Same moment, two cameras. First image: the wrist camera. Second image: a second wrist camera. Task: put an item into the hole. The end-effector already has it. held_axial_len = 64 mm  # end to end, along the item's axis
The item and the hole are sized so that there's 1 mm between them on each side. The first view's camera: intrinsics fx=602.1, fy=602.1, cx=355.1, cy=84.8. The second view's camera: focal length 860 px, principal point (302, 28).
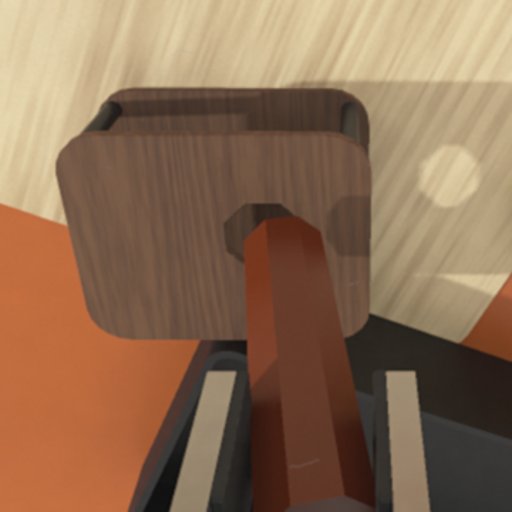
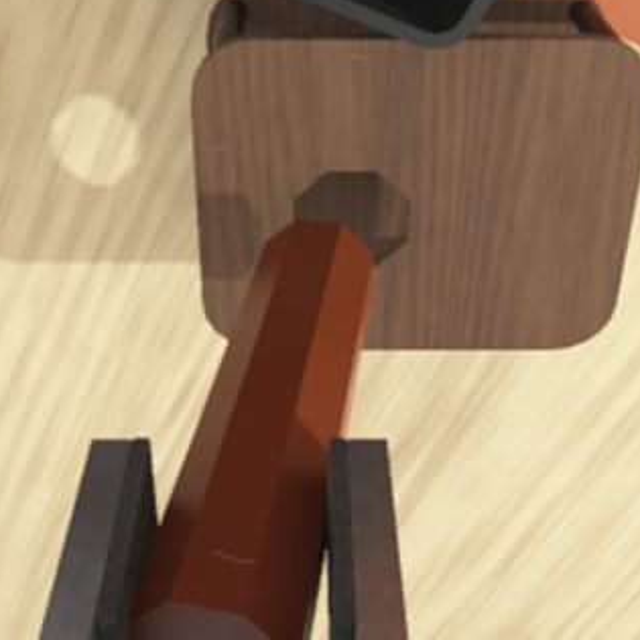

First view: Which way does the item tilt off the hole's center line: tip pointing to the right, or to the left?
left
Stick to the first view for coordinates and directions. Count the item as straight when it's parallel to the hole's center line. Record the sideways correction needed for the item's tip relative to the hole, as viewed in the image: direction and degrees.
Right, 11°
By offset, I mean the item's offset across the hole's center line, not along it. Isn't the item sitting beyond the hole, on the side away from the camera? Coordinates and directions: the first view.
No
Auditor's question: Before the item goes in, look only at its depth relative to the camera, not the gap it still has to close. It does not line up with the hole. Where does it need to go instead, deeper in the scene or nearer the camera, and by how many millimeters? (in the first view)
Deeper in the scene, 4.1 mm
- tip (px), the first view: (283, 248)
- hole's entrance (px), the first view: (265, 237)
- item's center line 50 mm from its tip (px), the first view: (308, 449)
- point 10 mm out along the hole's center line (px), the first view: (259, 264)
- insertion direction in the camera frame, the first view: [0.00, -0.40, 0.91]
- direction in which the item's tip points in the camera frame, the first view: [-0.19, -0.42, 0.89]
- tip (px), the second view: (318, 266)
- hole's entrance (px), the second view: (349, 221)
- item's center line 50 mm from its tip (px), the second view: (243, 542)
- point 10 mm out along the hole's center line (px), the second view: (352, 259)
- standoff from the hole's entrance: 8.0 mm
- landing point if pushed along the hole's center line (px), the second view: (317, 236)
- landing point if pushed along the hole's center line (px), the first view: (286, 227)
